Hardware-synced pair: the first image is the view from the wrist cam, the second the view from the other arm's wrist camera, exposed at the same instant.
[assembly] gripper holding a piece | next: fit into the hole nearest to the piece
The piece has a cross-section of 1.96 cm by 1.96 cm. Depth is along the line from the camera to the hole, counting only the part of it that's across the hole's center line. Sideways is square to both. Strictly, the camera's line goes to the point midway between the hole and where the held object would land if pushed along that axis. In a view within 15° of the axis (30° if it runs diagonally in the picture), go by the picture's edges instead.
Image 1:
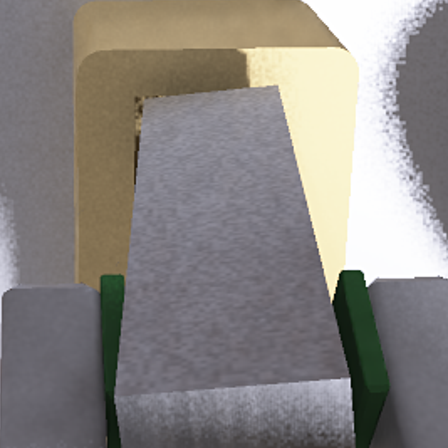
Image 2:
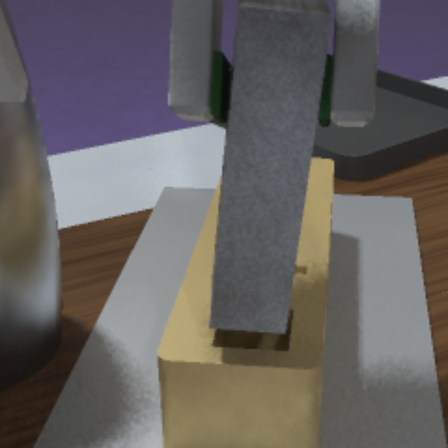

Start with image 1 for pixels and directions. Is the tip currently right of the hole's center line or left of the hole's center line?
Right

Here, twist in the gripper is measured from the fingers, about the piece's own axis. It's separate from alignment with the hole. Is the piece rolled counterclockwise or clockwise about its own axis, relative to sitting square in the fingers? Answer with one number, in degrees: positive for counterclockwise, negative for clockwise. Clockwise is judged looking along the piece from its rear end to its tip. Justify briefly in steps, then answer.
Across its tip, its midline runs from (151, 160) to (283, 147)
Square in the fingers, that would run from (151, 152) to (283, 155)
So it's rolled about 8° counterclockwise
Answer: 8

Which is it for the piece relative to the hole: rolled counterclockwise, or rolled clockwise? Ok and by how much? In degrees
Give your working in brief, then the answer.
Across its tip, its midline runs from (151, 160) to (283, 147)
Matched to the hole, that would run from (151, 152) to (283, 155)
So it's rolled about 8° counterclockwise
Answer: Counterclockwise, 8°

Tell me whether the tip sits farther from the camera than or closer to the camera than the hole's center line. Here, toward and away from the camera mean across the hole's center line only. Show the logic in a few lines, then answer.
Image 1: tip at (217, 154), hole at (200, 158)
Image 2: tip at (246, 309), hole at (254, 327)
Let g be the gap along the axis, d the offset away from image 1's camera, and s the offset to the right in image 1
s ≈ 2.6 mm
In image 1 it looks 0.3 mm out along the axis: 0.37 g + 0.93 d - 0.02 s = 0.3
In image 2 it looks 4.6 mm out along the axis: 0.83 g + 0.54 d - 0.13 s = 4.6
Solving: g = 7.7 mm, d = -2.7 mm
Answer: Closer

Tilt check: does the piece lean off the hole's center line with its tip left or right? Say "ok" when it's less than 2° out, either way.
Right
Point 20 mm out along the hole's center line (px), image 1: (217, 208)
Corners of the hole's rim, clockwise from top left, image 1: (135, 96), (268, 94), (262, 217), (133, 219)
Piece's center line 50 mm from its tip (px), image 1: (229, 313)
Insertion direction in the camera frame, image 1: [-0.04, -0.33, 0.94]
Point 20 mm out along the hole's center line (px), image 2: (254, 263)
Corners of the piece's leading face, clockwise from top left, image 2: (211, 287), (281, 293), (285, 333), (209, 328)
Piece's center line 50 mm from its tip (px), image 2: (267, 134)
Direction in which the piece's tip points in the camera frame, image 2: [-0.11, 0.87, 0.47]
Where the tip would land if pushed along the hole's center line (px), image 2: (247, 334)
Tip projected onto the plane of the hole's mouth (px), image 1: (210, 136)
